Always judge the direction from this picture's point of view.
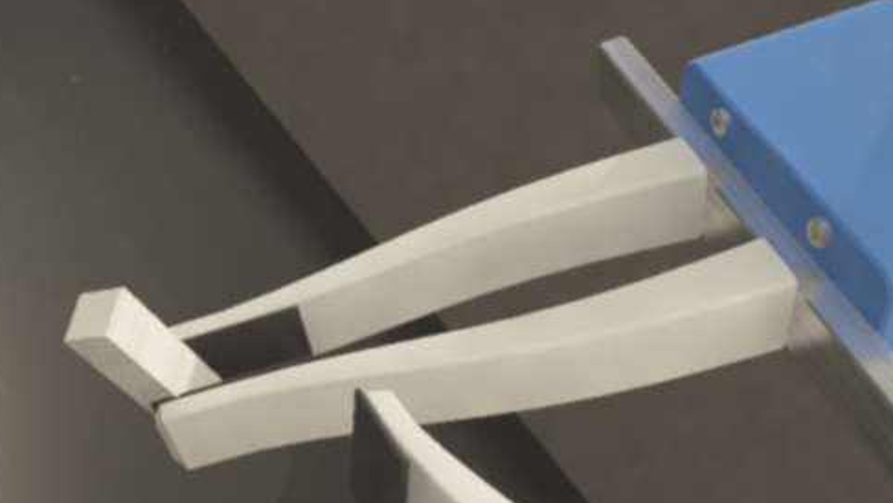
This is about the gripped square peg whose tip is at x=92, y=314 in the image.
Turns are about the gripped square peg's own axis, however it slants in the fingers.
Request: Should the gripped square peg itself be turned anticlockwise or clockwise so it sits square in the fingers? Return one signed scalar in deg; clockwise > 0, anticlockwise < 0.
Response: -26
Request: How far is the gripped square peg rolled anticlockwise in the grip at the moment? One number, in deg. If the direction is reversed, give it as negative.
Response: -26
